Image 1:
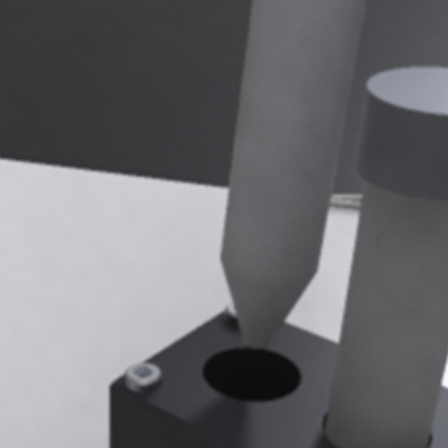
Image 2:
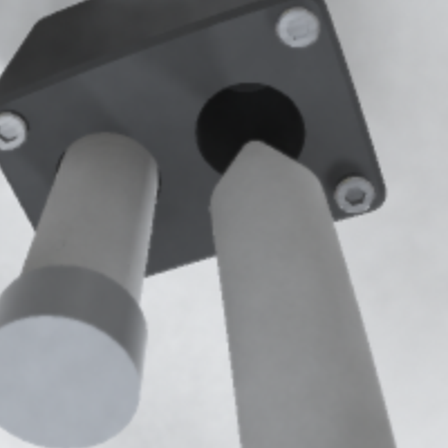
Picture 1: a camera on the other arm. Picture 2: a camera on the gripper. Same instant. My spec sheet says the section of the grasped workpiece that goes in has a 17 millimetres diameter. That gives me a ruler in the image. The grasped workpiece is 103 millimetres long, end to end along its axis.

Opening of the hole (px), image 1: (251, 373)
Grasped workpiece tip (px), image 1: (256, 344)
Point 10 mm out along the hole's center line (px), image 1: (256, 326)
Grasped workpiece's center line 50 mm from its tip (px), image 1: (301, 51)
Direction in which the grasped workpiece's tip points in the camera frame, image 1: [-0.07, 0.89, 0.46]
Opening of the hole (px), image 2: (250, 133)
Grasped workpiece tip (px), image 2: (255, 152)
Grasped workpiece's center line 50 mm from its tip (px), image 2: (303, 374)
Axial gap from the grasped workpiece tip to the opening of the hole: 5.7 mm
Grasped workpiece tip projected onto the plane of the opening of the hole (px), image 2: (254, 138)
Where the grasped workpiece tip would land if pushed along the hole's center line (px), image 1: (253, 370)
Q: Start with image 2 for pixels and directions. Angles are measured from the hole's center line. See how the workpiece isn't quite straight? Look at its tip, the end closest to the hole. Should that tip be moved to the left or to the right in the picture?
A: Right
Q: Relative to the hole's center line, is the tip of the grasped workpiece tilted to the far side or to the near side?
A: Near side
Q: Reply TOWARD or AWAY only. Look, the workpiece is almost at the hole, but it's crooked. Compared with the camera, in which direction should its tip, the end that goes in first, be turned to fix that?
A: AWAY
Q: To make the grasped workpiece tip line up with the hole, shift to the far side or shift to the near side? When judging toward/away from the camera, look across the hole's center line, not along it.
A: Near side
